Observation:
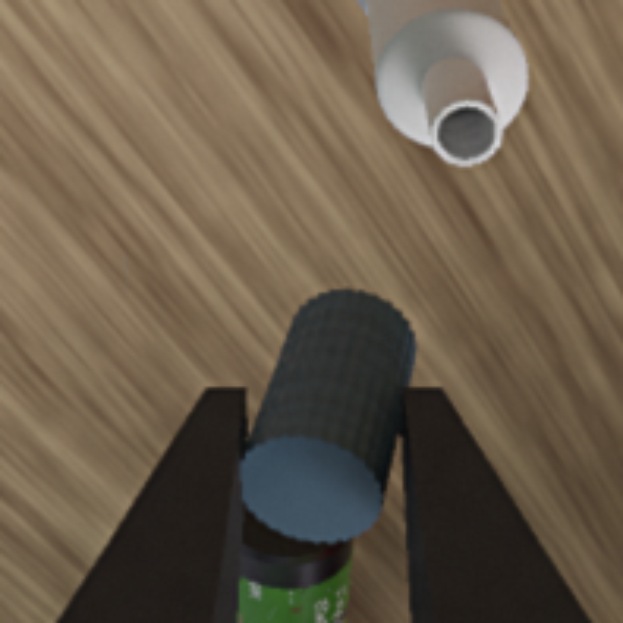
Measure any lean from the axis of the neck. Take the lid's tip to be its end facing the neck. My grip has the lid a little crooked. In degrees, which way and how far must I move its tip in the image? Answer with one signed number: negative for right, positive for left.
12°
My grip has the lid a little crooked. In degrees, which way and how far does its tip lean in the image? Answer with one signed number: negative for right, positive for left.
-12°
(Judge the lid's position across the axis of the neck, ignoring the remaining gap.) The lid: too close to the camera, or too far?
Too far
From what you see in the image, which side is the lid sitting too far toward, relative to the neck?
The left
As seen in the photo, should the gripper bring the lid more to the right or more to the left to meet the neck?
It should bring it more to the right.
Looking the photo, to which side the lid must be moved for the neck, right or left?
Right
